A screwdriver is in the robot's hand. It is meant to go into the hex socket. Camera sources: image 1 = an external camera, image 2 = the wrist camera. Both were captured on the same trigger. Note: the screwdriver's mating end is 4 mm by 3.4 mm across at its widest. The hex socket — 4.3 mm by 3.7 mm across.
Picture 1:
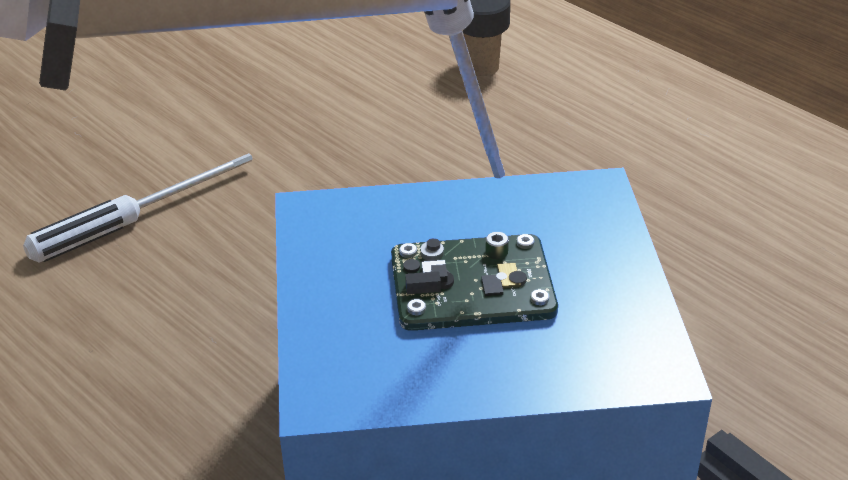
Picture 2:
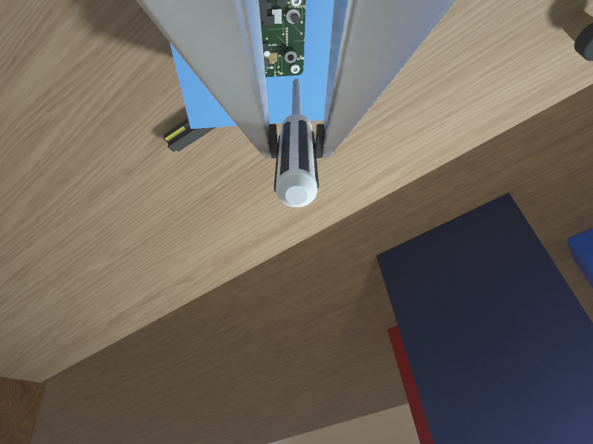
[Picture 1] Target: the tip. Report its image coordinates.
(499, 174)
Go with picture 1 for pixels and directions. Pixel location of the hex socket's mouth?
(497, 238)
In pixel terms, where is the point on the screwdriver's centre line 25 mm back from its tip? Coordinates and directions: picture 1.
(481, 117)
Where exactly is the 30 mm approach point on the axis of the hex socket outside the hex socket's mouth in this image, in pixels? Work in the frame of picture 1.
(499, 162)
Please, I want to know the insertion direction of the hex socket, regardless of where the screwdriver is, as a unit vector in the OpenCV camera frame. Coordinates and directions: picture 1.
[0.01, 0.77, 0.64]
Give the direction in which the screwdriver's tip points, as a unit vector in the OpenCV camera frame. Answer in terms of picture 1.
[0.25, 0.64, 0.73]
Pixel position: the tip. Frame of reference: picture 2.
(296, 82)
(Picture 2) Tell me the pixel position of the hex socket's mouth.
(290, 57)
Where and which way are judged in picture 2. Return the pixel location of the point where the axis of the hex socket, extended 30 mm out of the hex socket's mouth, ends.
(297, 86)
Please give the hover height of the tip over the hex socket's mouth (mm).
25.4
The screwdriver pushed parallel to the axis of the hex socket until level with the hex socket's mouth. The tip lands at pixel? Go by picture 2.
(290, 57)
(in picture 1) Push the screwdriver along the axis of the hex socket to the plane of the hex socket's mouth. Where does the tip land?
(497, 238)
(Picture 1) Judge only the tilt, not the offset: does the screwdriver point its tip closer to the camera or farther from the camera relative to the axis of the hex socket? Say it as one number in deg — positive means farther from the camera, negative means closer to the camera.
10
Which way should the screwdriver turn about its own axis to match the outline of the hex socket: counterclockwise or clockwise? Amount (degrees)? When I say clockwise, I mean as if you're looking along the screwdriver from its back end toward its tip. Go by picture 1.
Unclear from this view: probably between 20 degrees clockwise and 10 degrees counterclockwise. A closer look or another angle would help.
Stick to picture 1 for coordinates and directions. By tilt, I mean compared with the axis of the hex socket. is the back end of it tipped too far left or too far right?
left
